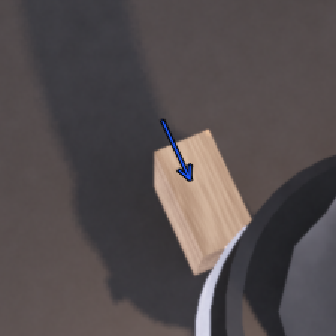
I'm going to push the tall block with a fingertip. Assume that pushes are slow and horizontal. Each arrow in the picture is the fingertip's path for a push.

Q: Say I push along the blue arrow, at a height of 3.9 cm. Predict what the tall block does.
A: It slides along with almost no turn.
